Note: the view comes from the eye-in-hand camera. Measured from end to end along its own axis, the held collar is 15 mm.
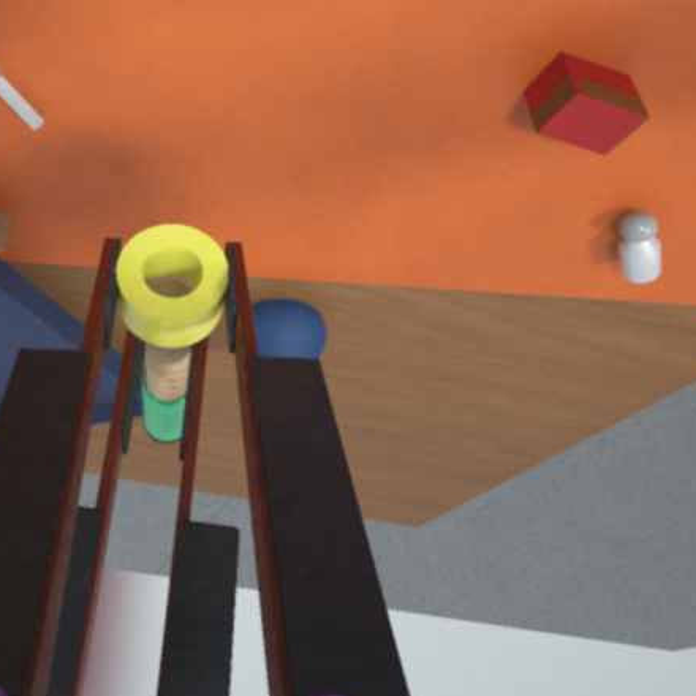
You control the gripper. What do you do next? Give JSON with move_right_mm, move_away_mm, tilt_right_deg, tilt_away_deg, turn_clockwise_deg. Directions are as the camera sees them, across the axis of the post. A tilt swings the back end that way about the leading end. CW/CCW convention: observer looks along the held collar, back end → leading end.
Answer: {"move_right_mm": 0.0, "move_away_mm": -0.2, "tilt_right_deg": -1, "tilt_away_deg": 0, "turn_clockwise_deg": 0}
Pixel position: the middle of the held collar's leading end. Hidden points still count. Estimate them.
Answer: [170, 300]
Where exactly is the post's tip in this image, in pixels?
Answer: [170, 303]
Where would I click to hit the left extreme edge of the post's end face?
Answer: [143, 302]
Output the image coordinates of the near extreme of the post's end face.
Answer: [169, 327]
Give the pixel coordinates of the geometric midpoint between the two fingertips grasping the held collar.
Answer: [172, 259]
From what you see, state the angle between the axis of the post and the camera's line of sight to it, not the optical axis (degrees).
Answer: 28
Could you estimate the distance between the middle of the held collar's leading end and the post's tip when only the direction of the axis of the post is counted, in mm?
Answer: 2
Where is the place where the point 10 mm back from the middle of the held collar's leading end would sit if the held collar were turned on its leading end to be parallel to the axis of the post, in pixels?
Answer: [171, 280]
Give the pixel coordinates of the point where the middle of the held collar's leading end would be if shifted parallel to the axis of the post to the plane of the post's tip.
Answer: [170, 302]
